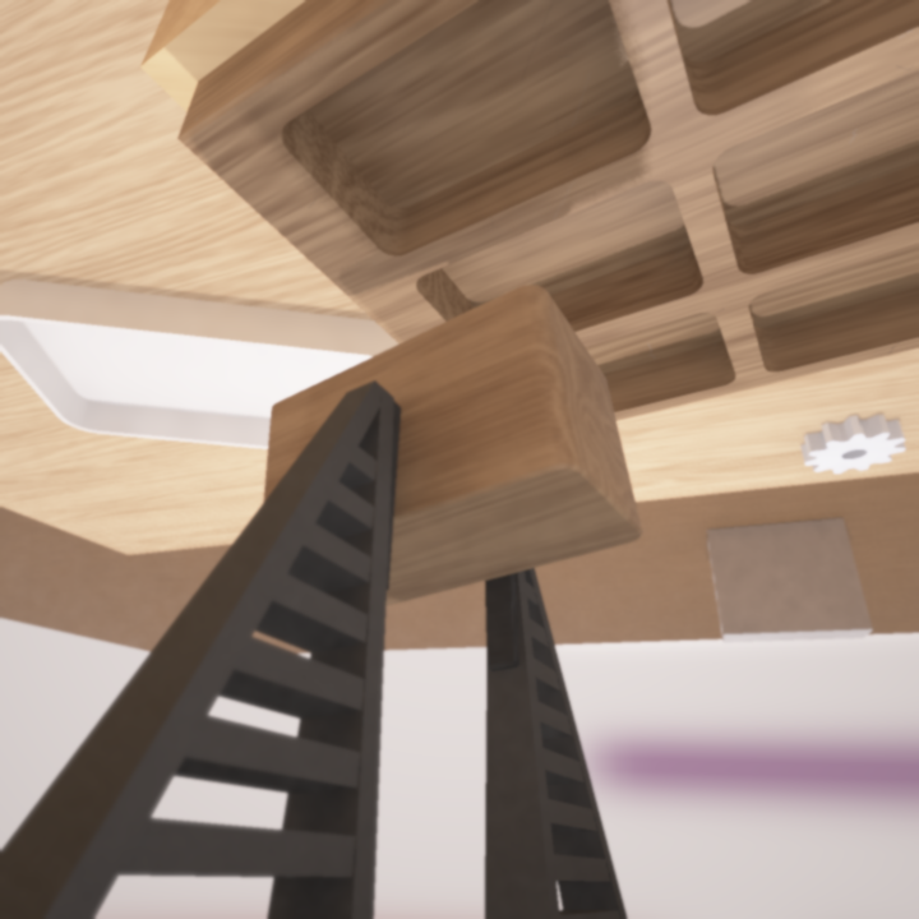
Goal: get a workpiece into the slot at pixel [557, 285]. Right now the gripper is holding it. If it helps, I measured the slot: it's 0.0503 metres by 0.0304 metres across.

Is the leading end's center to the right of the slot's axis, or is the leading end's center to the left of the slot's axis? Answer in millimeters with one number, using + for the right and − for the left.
-21
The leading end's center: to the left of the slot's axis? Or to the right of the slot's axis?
left
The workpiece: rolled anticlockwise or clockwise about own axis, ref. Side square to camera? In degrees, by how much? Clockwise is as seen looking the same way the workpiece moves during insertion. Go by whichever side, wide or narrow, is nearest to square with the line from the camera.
30° anticlockwise
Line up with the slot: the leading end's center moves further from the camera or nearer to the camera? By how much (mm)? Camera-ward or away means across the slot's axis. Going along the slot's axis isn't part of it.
9 mm further
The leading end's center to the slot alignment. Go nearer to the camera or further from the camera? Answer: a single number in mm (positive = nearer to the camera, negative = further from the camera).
-9
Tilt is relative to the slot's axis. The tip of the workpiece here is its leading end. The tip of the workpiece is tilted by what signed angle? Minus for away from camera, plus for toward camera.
-2°
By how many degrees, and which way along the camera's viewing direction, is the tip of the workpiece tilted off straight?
2° away from the camera
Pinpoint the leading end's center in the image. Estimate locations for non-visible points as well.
[438, 395]
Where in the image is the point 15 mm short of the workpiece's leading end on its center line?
[444, 475]
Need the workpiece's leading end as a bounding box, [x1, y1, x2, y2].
[266, 279, 607, 471]
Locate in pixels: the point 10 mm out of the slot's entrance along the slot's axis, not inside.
[559, 325]
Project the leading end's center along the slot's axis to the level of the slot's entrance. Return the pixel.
[446, 255]
